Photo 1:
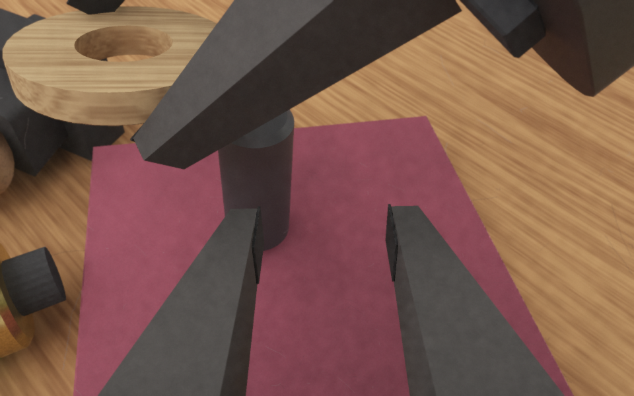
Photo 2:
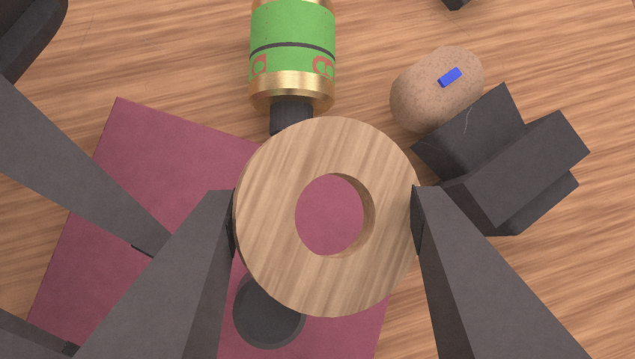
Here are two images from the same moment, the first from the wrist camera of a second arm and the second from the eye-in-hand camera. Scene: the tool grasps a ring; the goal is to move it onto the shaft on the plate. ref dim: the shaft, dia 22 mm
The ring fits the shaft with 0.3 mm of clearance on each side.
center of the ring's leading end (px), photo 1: (129, 72)
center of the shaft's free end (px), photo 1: (254, 115)
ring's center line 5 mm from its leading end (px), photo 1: (126, 54)
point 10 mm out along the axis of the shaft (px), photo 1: (254, 85)
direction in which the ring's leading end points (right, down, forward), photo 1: [-0.08, 0.78, 0.62]
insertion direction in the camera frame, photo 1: [-0.07, 0.64, 0.76]
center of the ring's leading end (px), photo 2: (326, 214)
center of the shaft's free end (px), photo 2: (270, 312)
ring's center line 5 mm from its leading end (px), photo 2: (332, 215)
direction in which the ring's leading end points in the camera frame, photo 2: [-0.31, 0.03, 0.95]
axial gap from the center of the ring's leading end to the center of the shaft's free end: 1.3 cm
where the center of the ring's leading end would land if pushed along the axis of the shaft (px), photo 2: (319, 217)
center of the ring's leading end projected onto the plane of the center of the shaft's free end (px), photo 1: (139, 111)
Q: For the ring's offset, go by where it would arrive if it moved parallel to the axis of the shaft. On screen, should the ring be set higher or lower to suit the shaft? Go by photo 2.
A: lower
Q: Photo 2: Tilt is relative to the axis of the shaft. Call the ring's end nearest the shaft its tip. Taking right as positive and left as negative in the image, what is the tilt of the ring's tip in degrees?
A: -9.8°
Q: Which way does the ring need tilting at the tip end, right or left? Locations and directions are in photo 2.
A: Right
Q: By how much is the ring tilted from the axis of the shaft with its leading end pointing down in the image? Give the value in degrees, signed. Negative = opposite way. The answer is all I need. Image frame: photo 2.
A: -5.9
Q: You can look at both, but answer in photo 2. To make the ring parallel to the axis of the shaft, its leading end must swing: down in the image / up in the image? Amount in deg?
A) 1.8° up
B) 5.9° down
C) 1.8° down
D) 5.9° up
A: B
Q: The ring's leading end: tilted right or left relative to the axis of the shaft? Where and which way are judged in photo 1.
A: left
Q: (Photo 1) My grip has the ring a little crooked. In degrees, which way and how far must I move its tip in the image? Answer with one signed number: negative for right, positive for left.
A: -3.0°
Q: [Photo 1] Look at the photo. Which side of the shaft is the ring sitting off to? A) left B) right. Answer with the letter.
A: A
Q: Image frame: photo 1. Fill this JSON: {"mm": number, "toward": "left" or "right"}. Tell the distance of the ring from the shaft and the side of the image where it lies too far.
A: {"mm": 31, "toward": "left"}
